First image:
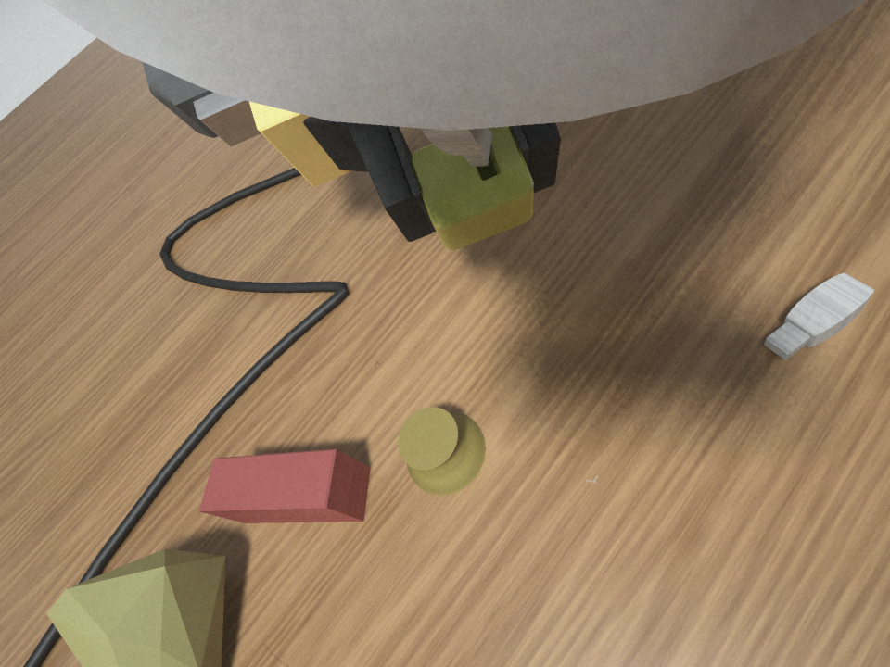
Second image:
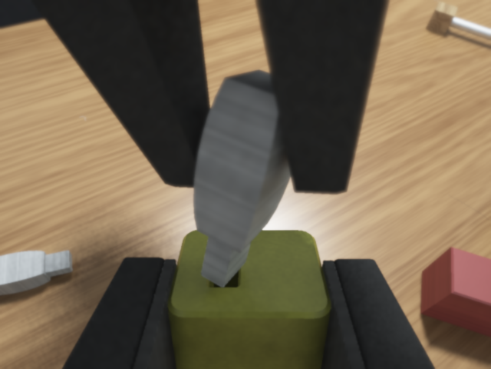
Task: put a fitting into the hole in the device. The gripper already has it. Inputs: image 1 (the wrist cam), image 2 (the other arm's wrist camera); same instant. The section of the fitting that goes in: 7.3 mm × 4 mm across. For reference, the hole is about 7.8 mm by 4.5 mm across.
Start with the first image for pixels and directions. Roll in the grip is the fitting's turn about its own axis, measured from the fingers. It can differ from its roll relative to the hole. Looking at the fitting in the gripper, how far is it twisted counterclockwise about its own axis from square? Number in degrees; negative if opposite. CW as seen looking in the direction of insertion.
-7
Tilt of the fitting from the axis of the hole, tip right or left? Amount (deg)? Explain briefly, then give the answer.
Tip at (481, 150)
10 mm back along its center line: (468, 129)
If it were straight, that would be at (477, 124)
The difference has a component of 10.0 px left
At about 5.04 px/mm, that's 10.0 / 5.04 = 2.0 mm
Its tail end leans asin(2.0 / 10) = 12° that way, so its tip points right
So: right, 12 degrees
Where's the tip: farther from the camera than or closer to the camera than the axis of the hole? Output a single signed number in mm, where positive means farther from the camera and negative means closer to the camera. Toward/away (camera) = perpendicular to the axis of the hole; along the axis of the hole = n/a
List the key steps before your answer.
The first image: tip at (481, 150), hole at (485, 161)
The second image: tip at (223, 269), hole at (224, 268)
Let g be the gap along the axis, d the offset away from the first image's camera, and s the offset to the right in the first image
s ≈ -0.4 mm
In the first image it looks 2.4 mm out along the axis: 0.47 g + 0.88 d = 2.4
In the second image it looks -0.1 mm out along the axis: 0.74 g - 0.65 d + 0.18 s = -0.1
Solving: g = 1.6 mm, d = 1.9 mm
So: 1.9
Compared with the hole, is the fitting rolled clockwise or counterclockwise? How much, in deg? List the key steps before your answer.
Across its tip, its midline runs from (473, 150) to (490, 150)
Matched to the hole, that would run from (473, 154) to (490, 146)
So it's rolled about 28° clockwise
So: clockwise, 28 degrees
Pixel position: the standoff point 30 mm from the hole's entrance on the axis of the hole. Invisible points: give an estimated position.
(470, 70)
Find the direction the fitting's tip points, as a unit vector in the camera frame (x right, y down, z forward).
[0.35, 0.07, 0.93]
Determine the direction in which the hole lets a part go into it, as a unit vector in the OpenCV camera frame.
[0.16, 0.15, 0.98]
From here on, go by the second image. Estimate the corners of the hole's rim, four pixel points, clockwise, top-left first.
(212, 252), (239, 252), (238, 285), (208, 285)
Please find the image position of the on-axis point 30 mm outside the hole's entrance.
(218, 79)
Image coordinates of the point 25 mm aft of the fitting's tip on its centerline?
(260, 116)
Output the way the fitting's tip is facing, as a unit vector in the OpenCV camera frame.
[-0.21, 0.85, 0.49]
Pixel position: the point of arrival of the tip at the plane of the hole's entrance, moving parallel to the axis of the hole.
(224, 276)
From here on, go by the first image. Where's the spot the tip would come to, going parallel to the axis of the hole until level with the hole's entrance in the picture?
(482, 154)
